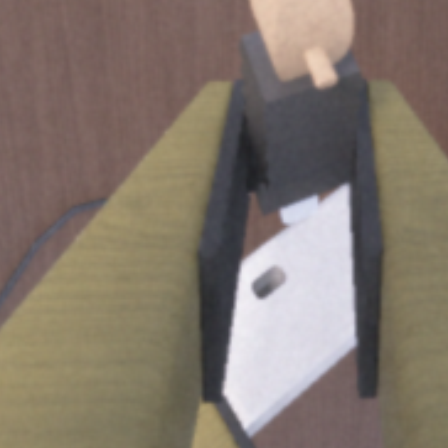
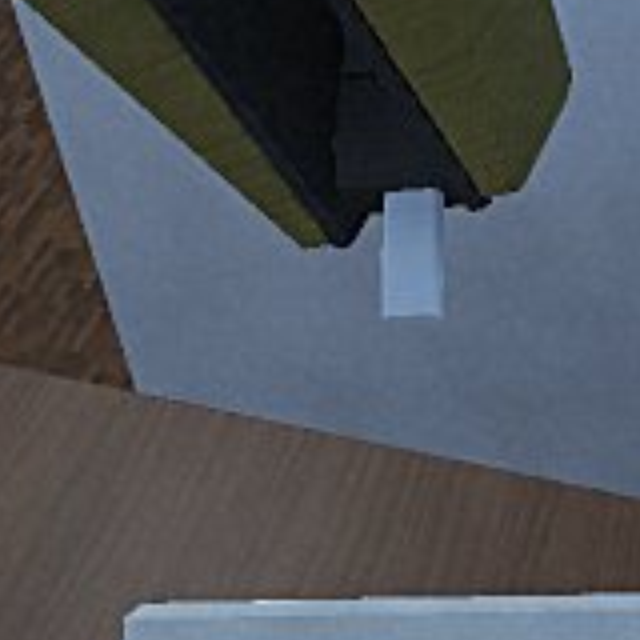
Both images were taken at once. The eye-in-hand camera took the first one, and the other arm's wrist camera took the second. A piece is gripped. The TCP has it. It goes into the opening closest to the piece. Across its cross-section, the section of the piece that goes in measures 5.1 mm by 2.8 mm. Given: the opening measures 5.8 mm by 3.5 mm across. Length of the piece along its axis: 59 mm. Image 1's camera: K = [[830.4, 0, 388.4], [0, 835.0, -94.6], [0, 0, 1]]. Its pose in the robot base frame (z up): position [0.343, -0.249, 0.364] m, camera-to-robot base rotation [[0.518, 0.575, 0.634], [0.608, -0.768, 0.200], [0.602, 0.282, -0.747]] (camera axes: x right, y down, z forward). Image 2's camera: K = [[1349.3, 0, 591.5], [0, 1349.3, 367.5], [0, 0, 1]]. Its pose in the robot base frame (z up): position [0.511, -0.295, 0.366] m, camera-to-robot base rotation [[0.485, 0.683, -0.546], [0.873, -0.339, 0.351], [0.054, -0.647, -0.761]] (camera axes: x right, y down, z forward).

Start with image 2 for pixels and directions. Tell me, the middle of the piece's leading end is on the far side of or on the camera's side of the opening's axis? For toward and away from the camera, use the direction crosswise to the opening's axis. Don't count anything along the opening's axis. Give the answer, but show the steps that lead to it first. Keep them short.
Image 2: tip at [411, 319], opening at [341, 599]
Image 1: tip at [298, 210], opening at [268, 282]
Let g be the gap along the axis, d the offset away from image 2's camera, and s the offset to the right in image 2
s ≈ 5.6 mm
In image 2 it looks 23.7 mm out along the axis: 1.0 g = 23.7
In image 1 it looks 3.3 mm across the axis (right is positive): -0.7 d + 0.71 s = 3.3
Solving: g = 23.7 mm, d = 1.0 mm
Answer: far side

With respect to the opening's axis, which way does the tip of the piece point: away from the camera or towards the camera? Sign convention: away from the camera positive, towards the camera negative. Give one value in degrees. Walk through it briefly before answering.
Tip at [411, 319]
10 mm back along its center line: [414, 211]
If it were straight, that would be at [412, 208]
The difference has a component of 3.1 px away from the camera
At about 3.17 px/mm, that's 3.1 / 3.17 = 1.0 mm
Its tail end leans asin(1.0 / 10) = 6° that way, so its tip points towards the camera
Answer: -6

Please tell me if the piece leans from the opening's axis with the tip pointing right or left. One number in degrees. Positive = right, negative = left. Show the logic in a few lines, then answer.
Tip at [411, 319]
10 mm back along its center line: [414, 211]
If it were straight, that would be at [412, 208]
The difference has a component of 2.3 px right
At about 11.46 px/mm, that's 2.3 / 11.46 = 0.2 mm
Its tail end leans asin(0.2 / 10) = 1° that way, so its tip points left
Answer: -1

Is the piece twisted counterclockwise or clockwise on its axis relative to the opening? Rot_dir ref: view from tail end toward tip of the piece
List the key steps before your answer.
Across its tip, its midline runs from [383, 322] to [440, 317]
Matched to the opening, that would run from [381, 319] to [441, 320]
So it's rolled about 16° clockwise
Answer: clockwise

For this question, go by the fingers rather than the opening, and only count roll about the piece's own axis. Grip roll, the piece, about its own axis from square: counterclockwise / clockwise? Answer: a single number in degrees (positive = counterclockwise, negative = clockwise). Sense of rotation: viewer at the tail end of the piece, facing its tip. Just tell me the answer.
21
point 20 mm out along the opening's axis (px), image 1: [271, 250]
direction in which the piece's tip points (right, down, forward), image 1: [-0.08, 0.66, 0.75]
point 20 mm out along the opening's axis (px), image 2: [344, 359]
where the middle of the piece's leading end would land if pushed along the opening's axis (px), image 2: [410, 598]
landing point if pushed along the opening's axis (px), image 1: [291, 252]

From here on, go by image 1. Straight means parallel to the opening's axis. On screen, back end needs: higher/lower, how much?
Lower, 5°

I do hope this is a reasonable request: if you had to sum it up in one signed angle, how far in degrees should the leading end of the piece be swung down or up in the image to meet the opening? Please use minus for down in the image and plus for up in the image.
+5°
